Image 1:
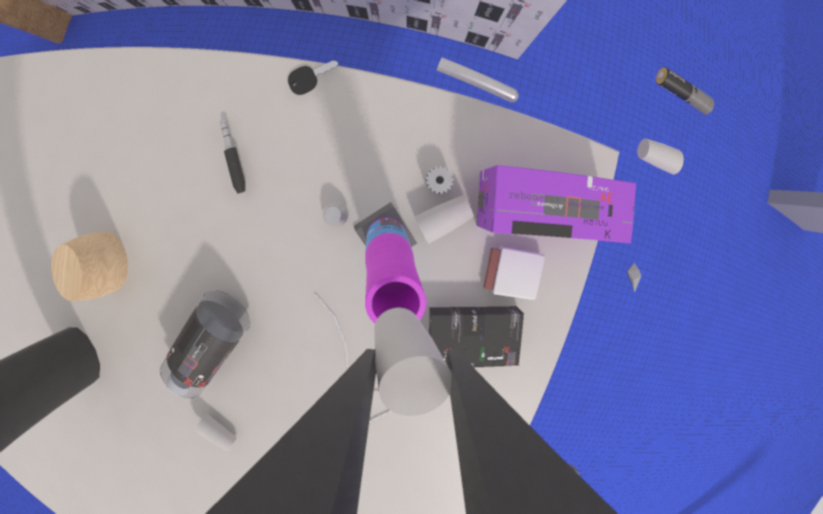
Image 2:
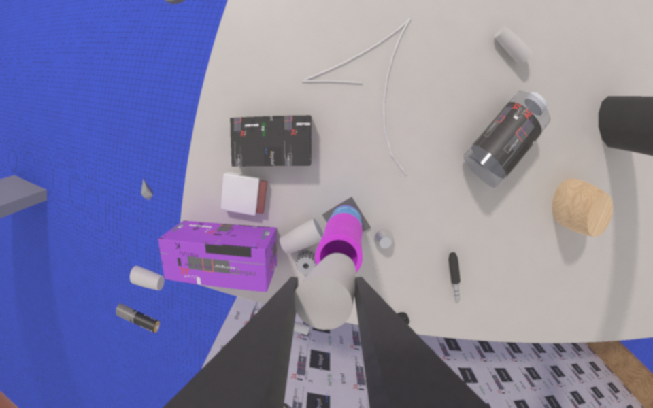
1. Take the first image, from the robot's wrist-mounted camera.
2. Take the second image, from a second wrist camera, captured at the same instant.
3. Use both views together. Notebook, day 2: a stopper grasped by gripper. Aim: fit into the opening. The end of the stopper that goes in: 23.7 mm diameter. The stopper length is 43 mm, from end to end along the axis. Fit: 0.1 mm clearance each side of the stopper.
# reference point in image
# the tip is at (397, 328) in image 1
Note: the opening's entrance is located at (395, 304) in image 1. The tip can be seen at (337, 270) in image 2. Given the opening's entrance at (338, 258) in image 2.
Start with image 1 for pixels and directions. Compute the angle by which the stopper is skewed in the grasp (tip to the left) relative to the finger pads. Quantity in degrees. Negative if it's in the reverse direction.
+11
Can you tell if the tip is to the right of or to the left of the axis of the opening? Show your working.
Tip at (397, 328), opening at (395, 304)
Gap along the axis ≈ 24.6 mm
Pushed straight in, it lands at (394, 305)
Its miss has a component of 2.0 px to the left
Scale that way ≈ 2.03 px/mm
Offset = 2.0 / 2.03 = 1.0 mm
Answer: left
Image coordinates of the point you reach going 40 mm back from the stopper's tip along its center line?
(414, 383)
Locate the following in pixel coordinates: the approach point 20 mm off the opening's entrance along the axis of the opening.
(398, 322)
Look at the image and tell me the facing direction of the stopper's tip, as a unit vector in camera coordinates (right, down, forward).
[-0.18, -0.29, 0.94]
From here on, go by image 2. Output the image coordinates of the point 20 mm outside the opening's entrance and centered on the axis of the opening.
(336, 268)
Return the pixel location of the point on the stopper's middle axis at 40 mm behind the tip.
(323, 301)
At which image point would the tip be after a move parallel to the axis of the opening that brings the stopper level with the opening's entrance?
(340, 257)
